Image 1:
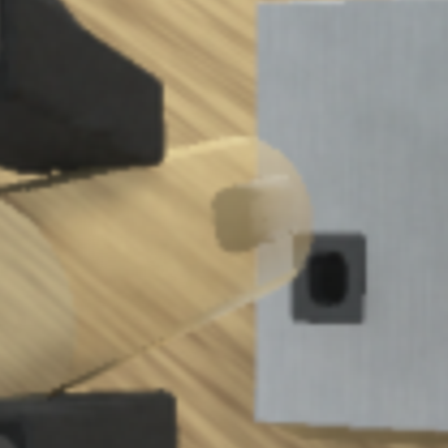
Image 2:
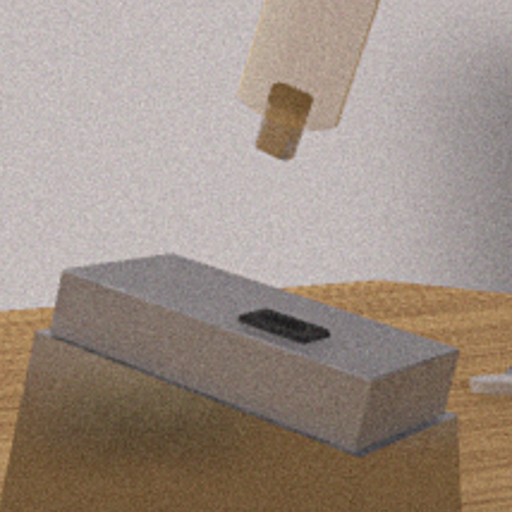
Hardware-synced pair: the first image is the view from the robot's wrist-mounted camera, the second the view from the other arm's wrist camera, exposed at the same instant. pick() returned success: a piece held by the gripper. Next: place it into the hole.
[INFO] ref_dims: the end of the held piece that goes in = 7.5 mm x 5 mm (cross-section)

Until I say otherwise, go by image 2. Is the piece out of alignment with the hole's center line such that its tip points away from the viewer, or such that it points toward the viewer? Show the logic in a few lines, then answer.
If it were straight, the piece would be seen about 82° from end-on
It's seen about 68° from end-on
Its back end leans 82 - 68 = 14° toward the viewer, so its tip points away from the viewer
=> Away
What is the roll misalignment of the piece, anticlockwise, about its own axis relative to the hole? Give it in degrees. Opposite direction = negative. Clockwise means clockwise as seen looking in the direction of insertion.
3
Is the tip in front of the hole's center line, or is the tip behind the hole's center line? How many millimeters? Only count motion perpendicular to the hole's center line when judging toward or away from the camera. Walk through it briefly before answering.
Image 2: tip at (273, 151), hole at (285, 322)
Image 1: tip at (278, 205), hole at (326, 278)
Let g be the gap along the axis, d the offset away from image 2's camera, and s the offset to the right in image 2
s ≈ -8.6 mm
In image 2 it looks 29.7 mm out along the axis: 0.97 g + 0.24 d = 29.7
In image 1 it looks 4.8 mm out along the axis: 0.25 g - 0.92 d - 0.3 s = 4.8
Solving: g = 29.2 mm, d = 5.5 mm
=> 5.5 mm behind
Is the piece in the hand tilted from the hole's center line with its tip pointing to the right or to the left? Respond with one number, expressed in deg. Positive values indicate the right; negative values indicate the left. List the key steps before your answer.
Tip at (273, 151)
20 mm back along its center line: (306, 50)
If it were straight, that would be at (297, 42)
The difference has a component of 10.2 px to the right
At about 5.72 px/mm, that's 10.2 / 5.72 = 1.8 mm
Its back end leans asin(1.8 / 20) = 5° that way, so its tip points to the left
=> -5
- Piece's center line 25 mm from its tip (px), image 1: (171, 242)
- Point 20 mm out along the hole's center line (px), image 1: (290, 283)
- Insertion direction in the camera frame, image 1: [0.24, -0.11, 0.97]
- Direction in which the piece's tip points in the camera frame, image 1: [0.41, -0.28, 0.87]
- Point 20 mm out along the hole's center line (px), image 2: (309, 215)
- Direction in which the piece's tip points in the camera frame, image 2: [-0.22, 0.87, 0.45]
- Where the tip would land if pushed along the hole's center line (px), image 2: (240, 304)
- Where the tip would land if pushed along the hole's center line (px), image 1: (334, 211)
